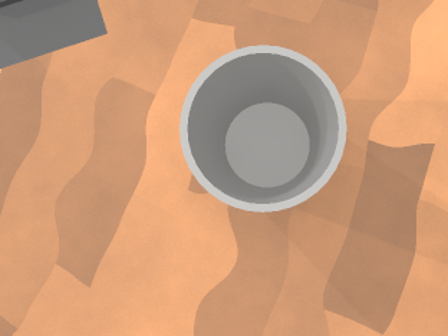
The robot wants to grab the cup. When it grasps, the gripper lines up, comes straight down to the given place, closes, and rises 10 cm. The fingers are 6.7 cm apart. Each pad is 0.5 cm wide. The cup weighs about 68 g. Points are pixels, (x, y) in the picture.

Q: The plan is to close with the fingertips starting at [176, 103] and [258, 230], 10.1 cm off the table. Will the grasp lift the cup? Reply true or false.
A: false
